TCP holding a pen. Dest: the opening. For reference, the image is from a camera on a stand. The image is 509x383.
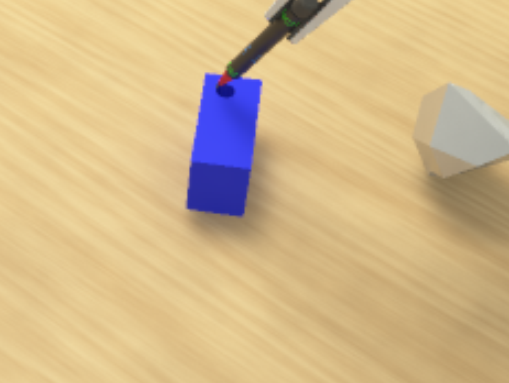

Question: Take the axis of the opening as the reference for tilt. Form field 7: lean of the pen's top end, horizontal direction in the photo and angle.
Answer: Right, 21°

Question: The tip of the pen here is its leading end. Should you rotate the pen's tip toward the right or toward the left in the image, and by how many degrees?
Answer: Toward the right, 21°

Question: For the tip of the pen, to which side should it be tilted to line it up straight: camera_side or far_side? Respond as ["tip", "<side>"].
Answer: ["tip", "camera_side"]

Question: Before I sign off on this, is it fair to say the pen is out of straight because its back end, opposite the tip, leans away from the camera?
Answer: No

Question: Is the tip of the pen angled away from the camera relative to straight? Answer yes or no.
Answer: yes

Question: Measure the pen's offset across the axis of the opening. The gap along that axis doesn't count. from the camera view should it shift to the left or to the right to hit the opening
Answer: to the right

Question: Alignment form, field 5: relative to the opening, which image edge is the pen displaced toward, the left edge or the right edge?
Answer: Left edge

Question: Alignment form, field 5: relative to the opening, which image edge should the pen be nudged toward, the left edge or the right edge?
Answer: Right edge
